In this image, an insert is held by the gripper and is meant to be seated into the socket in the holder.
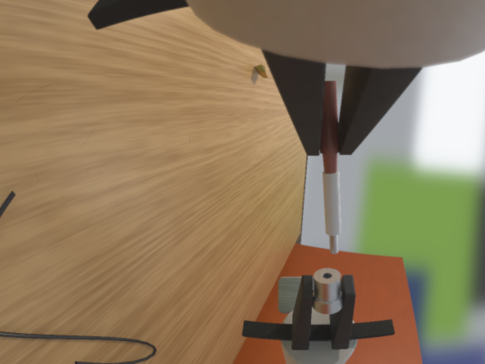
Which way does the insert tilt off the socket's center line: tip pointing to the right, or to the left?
Right
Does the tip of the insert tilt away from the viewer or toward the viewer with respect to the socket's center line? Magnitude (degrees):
Away, 1°
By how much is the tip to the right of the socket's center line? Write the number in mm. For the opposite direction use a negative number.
4
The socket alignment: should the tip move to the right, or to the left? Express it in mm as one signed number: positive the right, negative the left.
-4
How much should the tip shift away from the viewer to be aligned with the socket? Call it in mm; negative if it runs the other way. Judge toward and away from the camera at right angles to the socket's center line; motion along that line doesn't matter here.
-5
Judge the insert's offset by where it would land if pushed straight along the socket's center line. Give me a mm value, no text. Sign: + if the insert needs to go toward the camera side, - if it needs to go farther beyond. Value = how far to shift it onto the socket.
5
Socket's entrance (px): (327, 275)
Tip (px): (334, 251)
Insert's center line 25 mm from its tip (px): (332, 211)
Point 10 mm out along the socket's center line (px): (327, 261)
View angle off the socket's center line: 53°
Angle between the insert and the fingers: 58°
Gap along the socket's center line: 13 mm
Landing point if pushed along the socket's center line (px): (334, 270)
